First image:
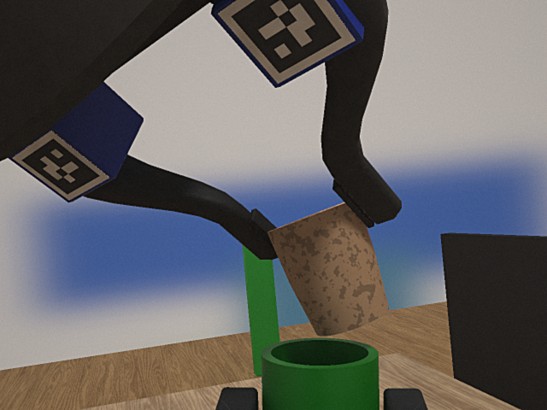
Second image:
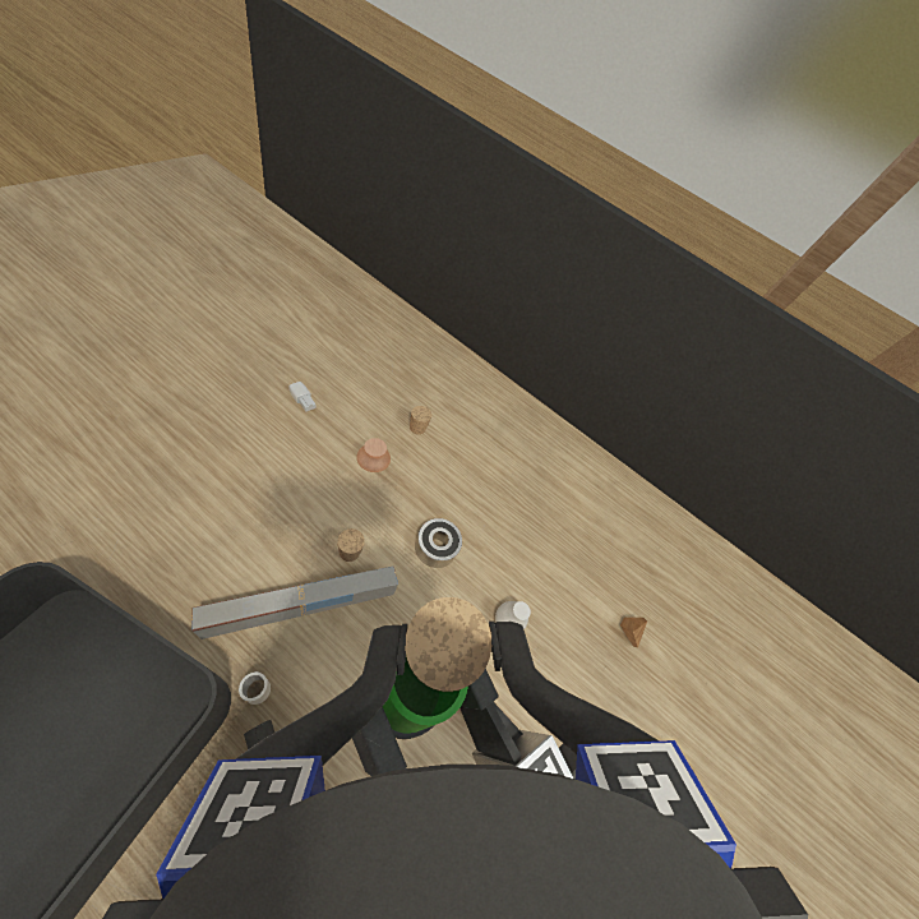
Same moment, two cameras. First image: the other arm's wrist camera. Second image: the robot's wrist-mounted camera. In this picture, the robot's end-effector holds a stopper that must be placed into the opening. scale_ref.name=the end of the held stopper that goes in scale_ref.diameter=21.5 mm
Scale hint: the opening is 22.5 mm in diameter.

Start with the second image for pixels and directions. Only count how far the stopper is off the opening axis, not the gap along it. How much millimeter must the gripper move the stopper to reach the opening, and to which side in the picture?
4.6 mm to the left
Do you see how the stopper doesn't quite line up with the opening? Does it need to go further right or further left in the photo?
It needs to go further left.
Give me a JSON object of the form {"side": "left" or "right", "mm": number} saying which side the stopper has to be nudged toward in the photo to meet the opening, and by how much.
{"side": "left", "mm": 4.6}
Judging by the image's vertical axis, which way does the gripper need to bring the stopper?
Down
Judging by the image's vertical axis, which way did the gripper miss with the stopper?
Up
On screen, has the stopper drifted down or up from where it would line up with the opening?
Up
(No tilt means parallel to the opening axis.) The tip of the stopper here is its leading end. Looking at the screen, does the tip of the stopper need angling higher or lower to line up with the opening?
Lower
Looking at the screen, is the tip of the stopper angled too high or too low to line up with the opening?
Too high
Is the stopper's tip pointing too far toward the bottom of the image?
No
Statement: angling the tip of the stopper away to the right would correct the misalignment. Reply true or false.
false
